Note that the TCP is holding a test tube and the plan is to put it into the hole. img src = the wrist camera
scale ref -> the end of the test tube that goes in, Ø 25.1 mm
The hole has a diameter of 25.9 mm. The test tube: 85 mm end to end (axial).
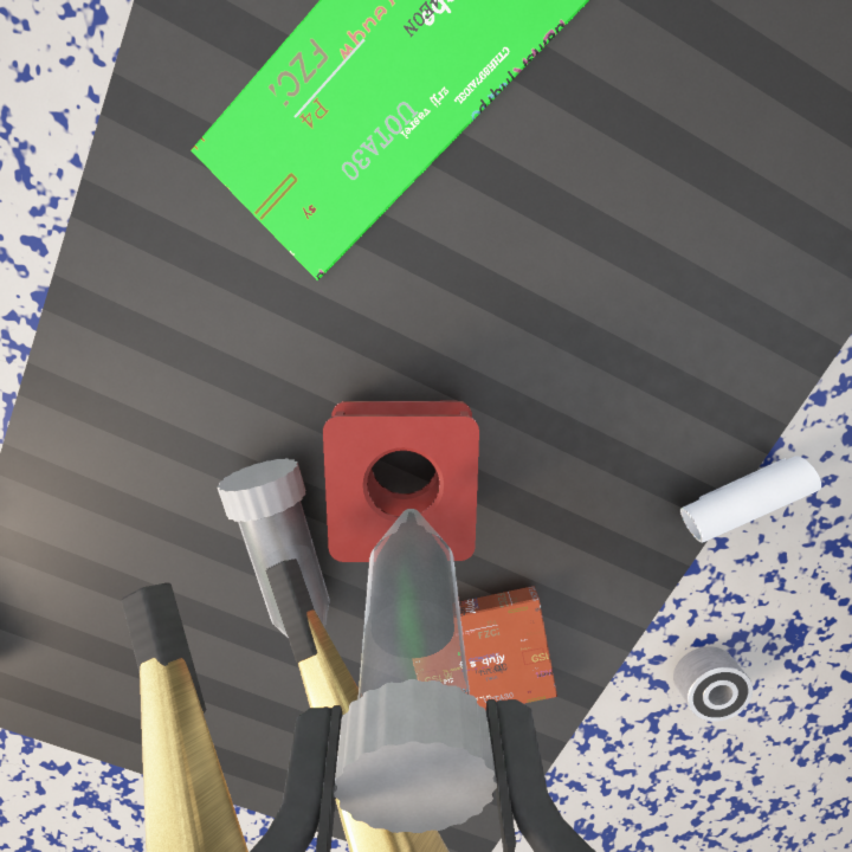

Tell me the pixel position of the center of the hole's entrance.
[403, 485]
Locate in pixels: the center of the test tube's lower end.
[410, 516]
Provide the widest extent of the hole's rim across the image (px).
73
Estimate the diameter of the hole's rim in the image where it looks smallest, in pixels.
67
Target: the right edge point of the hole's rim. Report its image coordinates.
[439, 486]
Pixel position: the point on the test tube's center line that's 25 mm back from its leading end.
[411, 568]
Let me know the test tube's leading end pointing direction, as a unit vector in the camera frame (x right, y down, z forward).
[-0.04, -0.47, 0.88]
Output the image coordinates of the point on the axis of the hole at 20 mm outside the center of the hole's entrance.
[402, 510]
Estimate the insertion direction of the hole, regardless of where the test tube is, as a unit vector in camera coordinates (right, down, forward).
[-0.03, -0.27, 0.96]
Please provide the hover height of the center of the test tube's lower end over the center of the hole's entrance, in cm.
1.2
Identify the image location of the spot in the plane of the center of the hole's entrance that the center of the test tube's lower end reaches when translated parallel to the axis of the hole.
[410, 501]
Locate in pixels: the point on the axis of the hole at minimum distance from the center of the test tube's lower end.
[402, 500]
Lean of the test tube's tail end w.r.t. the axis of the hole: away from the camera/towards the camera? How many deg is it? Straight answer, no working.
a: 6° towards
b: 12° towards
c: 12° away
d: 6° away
c
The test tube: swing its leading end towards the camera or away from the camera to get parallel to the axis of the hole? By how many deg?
12° away
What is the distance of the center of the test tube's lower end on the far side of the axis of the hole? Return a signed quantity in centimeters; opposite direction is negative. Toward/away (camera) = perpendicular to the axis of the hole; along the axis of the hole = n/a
0.6
